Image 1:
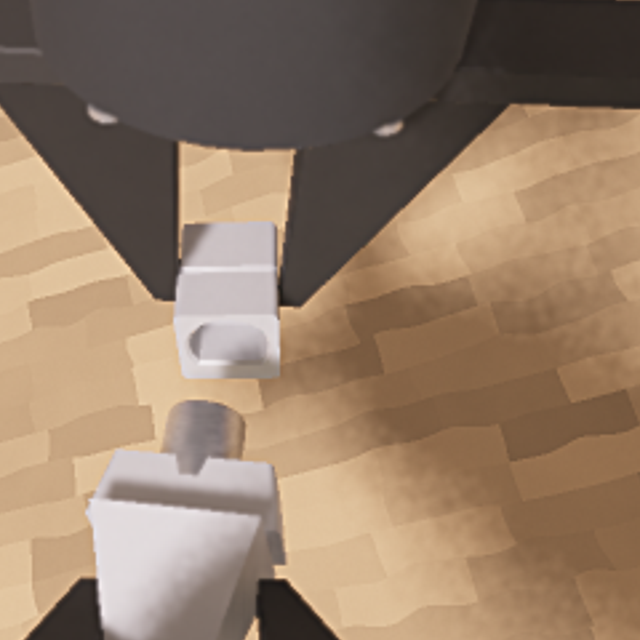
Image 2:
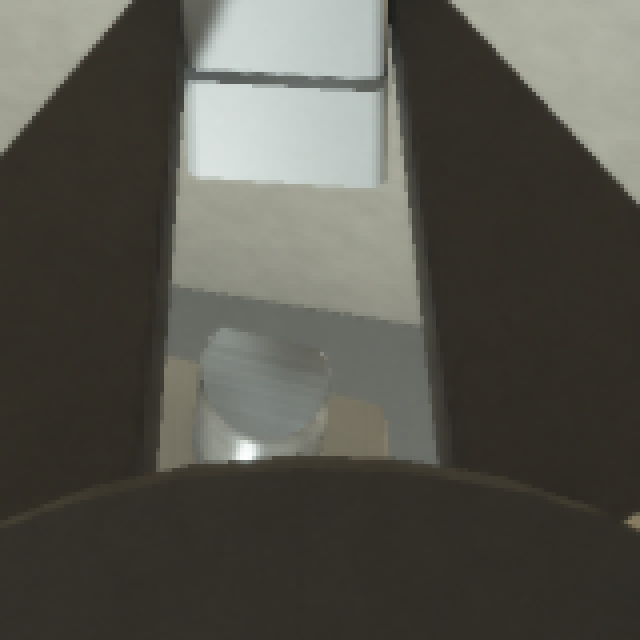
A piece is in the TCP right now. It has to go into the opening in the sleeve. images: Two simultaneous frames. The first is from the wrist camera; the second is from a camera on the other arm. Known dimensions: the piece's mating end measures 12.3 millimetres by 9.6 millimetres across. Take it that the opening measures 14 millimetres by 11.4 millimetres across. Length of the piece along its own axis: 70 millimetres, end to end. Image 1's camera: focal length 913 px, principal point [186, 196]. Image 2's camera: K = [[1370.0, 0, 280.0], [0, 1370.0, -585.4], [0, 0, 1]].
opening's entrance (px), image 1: [228, 347]
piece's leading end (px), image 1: [207, 418]
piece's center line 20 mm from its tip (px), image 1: [185, 548]
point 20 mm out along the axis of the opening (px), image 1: [224, 447]
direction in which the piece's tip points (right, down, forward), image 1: [0.17, -0.76, 0.63]
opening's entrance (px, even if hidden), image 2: [293, 110]
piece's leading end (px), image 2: [265, 372]
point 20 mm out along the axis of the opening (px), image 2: [296, 284]
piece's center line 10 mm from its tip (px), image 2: [255, 445]
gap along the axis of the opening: 0.021 m
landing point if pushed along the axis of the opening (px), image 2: [261, 183]
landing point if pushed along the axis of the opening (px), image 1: [212, 314]
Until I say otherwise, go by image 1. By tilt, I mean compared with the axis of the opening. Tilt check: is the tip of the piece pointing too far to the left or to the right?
right
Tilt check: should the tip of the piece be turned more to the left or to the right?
left
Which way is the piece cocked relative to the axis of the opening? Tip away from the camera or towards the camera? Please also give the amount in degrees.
7 degrees towards
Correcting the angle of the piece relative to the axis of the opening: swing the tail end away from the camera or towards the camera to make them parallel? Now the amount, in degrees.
7 degrees towards
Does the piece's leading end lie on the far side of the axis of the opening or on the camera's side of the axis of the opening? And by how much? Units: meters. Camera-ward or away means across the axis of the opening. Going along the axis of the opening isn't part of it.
0.009 m to the camera's side
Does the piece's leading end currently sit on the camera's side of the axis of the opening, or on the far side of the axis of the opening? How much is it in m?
0.009 m to the camera's side
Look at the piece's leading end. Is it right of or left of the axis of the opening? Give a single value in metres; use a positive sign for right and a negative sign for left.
-0.003
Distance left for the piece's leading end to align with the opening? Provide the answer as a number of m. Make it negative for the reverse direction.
-0.003
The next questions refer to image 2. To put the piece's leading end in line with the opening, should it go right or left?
right
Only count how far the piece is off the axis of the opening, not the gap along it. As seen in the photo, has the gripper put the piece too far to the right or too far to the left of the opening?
It has put it too far to the left.
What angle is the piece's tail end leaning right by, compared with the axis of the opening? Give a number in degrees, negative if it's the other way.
-6
